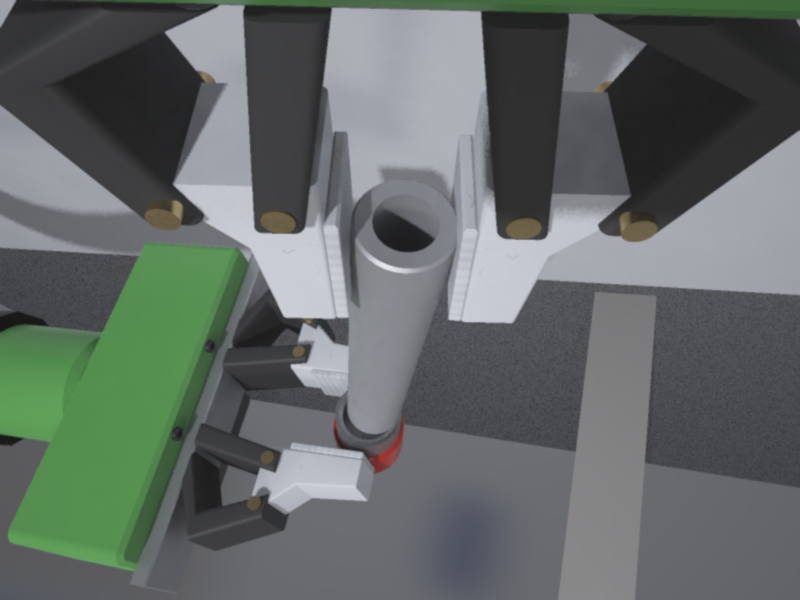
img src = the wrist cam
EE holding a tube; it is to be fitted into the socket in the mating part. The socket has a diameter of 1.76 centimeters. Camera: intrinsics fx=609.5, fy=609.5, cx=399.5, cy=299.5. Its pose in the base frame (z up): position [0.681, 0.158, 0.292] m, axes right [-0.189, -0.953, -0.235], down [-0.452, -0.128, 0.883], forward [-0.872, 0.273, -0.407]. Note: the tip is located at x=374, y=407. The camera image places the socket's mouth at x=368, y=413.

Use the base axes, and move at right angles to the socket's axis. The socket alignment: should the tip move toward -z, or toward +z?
-z

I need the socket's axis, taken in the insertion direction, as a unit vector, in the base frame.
[-0.98, 0.20, 0.09]

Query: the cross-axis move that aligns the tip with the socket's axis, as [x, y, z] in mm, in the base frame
[0.4, 2.4, -1.3]

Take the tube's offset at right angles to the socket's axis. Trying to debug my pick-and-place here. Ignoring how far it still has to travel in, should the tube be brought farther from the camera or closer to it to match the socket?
Farther

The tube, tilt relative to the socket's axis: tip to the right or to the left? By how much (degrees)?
left, 3°

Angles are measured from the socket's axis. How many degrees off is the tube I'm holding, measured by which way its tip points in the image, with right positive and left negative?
-3°

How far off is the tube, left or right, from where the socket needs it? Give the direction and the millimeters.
2.0 mm right

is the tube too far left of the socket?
no

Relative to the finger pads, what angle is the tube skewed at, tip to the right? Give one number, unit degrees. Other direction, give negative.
-4

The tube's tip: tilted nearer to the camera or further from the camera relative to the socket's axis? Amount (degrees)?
further, 5°

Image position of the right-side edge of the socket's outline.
x=393, y=412

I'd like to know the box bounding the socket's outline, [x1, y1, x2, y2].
[342, 389, 394, 438]

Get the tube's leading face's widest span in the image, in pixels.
53 px

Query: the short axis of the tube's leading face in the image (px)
52 px

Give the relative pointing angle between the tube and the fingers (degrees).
7°

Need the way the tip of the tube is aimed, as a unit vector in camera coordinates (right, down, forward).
[-0.08, 0.42, 0.91]

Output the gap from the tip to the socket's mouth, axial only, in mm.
11.4 mm

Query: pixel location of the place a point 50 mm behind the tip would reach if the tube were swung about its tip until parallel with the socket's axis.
x=373, y=340

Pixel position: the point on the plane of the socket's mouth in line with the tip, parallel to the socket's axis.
x=374, y=418
